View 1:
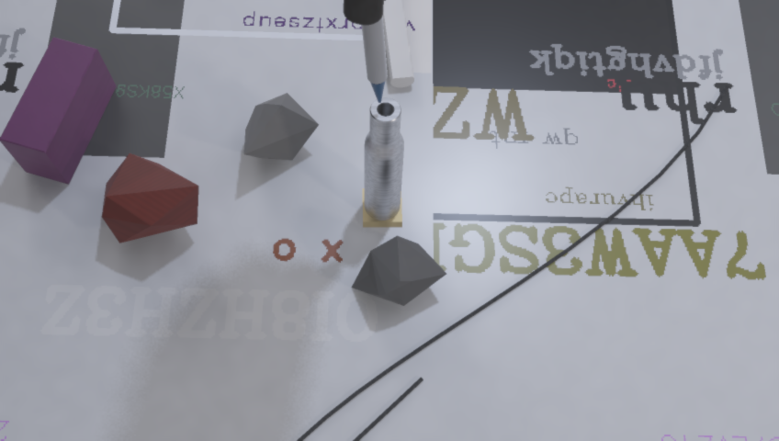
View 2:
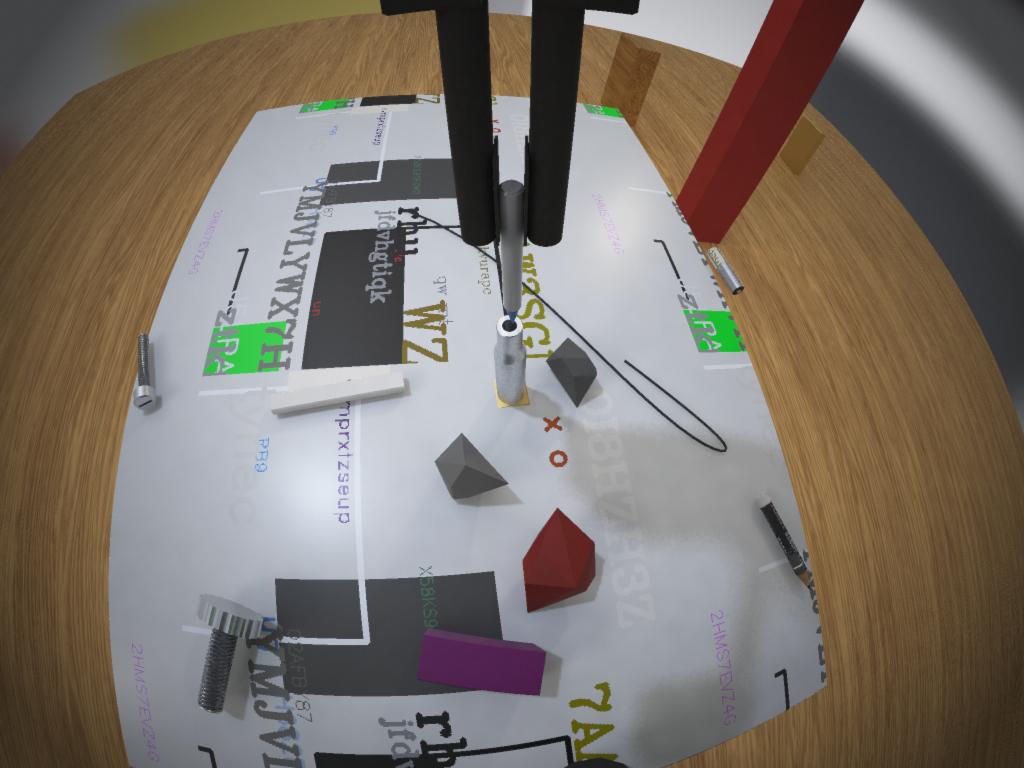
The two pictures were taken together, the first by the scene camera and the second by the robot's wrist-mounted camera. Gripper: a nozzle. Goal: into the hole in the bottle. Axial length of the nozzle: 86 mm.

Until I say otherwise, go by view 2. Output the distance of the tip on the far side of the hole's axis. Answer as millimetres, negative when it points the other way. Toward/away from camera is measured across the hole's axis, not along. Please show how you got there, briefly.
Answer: View 2: tip at [512, 322], hole at [509, 325]
View 1: tip at [379, 101], hole at [385, 109]
Let g be the gap along the axis, d the offset away from view 2's camera, and s the offset to the right in view 2
s ≈ 1.5 mm
In view 2 it looks 1.6 mm out along the axis: 0.56 g + 0.83 d - 0.01 s = 1.6
In view 1 it looks -2.6 mm across the axis (right is positive): 0.99 d - 0.1 s = -2.6
Solving: g = 6.6 mm, d = -2.5 mm
Final answer: -2.5
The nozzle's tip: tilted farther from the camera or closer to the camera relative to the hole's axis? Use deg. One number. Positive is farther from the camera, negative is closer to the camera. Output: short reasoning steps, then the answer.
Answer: Tip at [512, 322]
50 mm back along its center line: [512, 256]
If it were straight, that would be at [512, 249]
The difference has a component of 7.2 px closer to the camera
At about 1.88 px/mm, that's 7.2 / 1.88 = 3.8 mm
Its back end leans asin(3.8 / 50) = 4° that way, so its tip points farther from the camera
Final answer: +4
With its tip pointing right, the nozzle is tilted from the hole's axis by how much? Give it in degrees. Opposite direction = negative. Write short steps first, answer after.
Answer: Tip at [512, 322]
50 mm back along its center line: [512, 256]
If it were straight, that would be at [512, 249]
The difference has a component of 0.2 px left
At about 2.63 px/mm, that's 0.2 / 2.63 = 0.1 mm
Its back end leans asin(0.1 / 50) = 0° that way
Final answer: 0
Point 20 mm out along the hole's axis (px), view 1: [386, 78]
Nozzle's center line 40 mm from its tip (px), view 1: [373, 34]
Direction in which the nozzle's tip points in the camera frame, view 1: [0.05, 0.52, 0.85]
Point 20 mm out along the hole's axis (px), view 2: [509, 301]
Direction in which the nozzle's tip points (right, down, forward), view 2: [0.01, 0.37, 0.93]
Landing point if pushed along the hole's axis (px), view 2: [512, 329]
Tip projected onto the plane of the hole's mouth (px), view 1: [379, 111]
